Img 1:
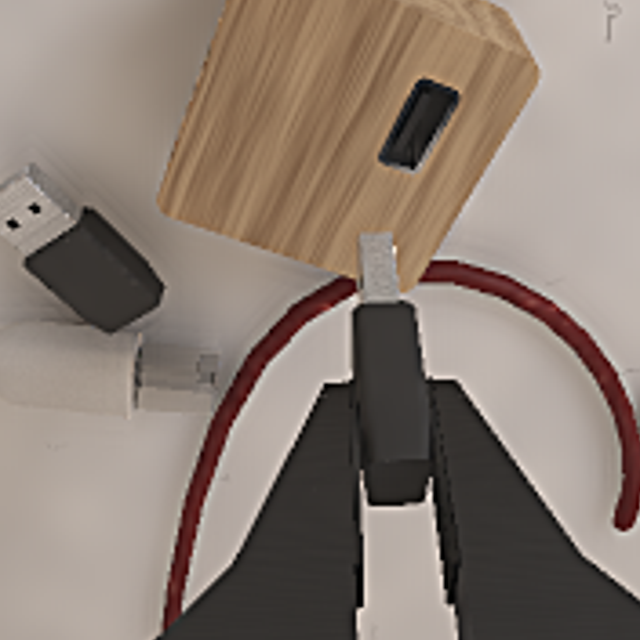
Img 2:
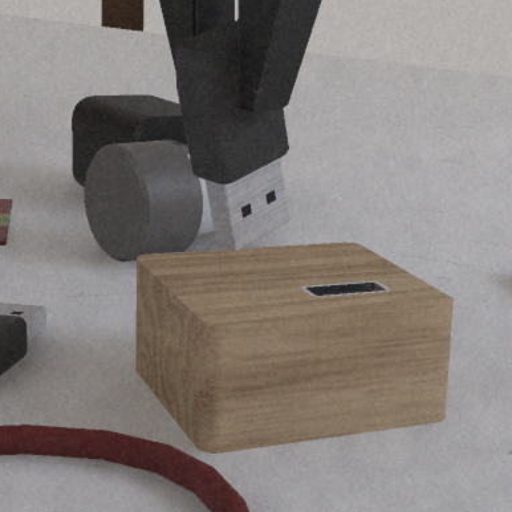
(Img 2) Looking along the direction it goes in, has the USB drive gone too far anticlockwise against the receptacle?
Yes
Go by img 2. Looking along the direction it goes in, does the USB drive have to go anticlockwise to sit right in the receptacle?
No
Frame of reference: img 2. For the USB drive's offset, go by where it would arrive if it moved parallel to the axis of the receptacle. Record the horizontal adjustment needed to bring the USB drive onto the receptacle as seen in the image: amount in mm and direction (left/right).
15 mm right
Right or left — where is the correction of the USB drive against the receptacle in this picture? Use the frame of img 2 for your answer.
Right
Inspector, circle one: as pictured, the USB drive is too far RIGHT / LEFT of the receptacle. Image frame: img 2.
Left
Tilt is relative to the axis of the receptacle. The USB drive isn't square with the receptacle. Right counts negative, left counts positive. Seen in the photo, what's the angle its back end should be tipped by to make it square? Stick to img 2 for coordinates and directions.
-9°
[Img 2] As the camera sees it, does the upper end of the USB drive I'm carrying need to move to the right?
Yes
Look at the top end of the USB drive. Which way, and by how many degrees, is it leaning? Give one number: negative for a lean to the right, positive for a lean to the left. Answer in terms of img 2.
+9°
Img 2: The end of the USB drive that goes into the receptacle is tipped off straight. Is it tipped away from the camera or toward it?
away
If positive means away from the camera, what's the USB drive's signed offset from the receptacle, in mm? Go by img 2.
-6 mm
